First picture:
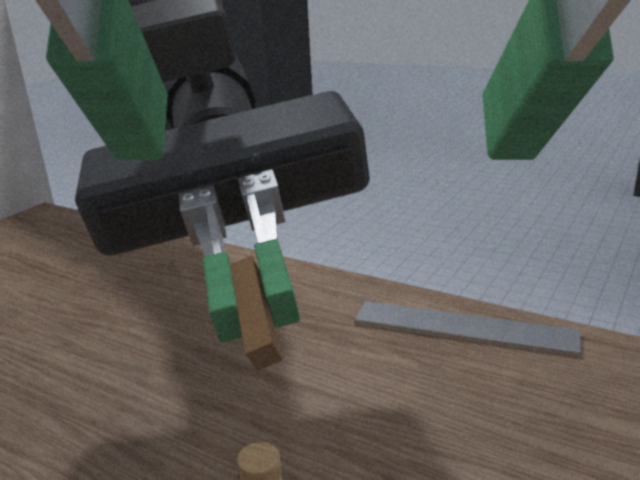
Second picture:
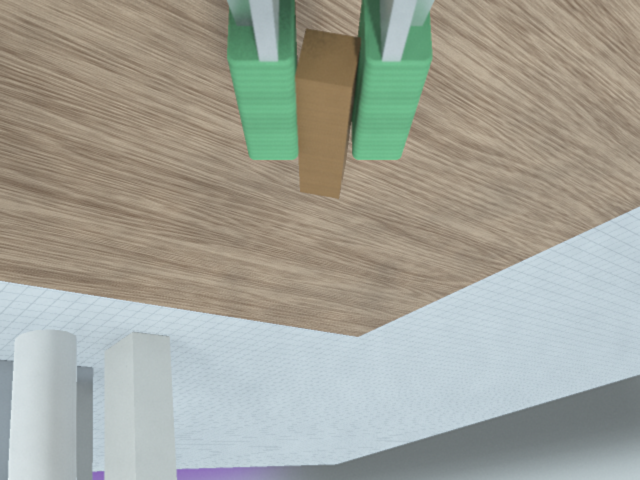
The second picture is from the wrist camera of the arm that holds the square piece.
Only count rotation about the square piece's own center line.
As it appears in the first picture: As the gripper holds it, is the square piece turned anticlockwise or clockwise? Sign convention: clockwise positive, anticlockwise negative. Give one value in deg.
-11
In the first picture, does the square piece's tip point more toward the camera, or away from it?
toward
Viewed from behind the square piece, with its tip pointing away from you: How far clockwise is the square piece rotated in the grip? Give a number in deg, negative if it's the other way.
11
